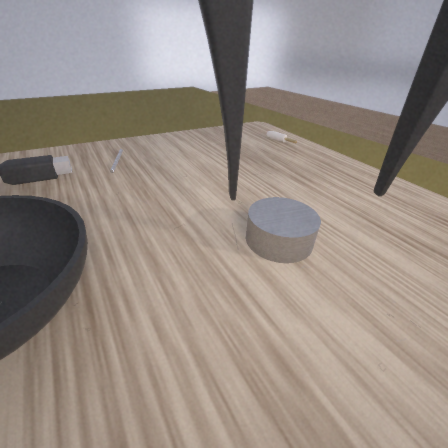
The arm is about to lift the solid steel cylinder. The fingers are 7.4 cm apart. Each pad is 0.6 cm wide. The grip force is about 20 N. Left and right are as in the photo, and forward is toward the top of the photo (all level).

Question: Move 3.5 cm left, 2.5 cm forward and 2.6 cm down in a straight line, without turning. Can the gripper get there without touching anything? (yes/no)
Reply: yes
